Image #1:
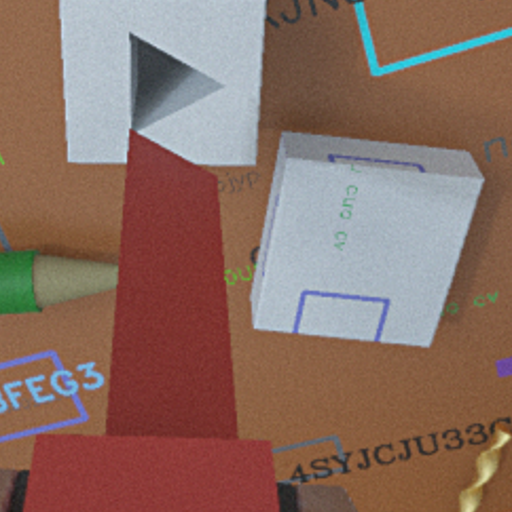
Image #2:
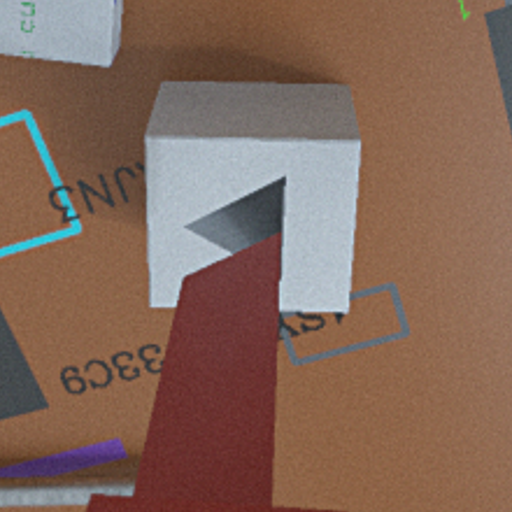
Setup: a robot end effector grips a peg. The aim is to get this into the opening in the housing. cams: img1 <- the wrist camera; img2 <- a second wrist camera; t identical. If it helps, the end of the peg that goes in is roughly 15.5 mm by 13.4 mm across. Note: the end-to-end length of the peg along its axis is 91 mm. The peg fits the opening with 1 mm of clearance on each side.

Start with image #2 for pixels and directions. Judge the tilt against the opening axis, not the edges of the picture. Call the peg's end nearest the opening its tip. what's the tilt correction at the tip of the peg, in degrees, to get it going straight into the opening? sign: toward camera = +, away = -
+2.5°
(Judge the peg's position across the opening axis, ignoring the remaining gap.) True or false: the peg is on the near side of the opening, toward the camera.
True
